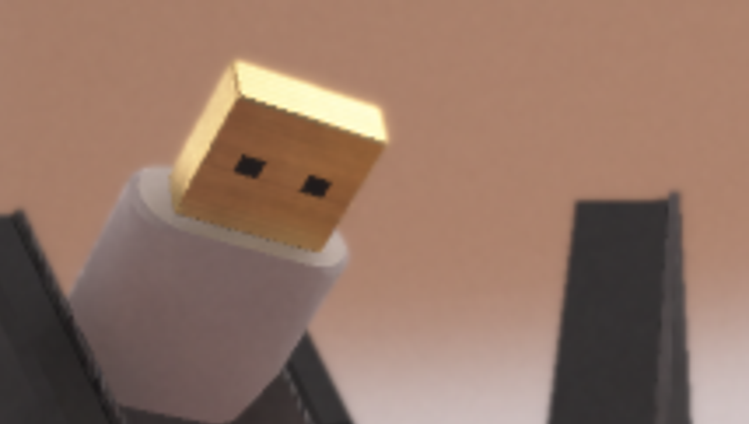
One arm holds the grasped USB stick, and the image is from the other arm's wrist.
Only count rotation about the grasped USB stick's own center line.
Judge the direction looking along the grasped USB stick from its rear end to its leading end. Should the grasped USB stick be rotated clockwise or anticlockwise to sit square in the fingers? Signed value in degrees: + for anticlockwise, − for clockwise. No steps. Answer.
-27
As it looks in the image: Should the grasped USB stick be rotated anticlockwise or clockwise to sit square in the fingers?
Anticlockwise
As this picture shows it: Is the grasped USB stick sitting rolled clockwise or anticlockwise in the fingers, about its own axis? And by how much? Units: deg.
Clockwise, 27°
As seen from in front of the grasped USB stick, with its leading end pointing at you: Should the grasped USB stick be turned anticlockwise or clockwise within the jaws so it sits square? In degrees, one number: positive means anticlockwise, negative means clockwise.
27
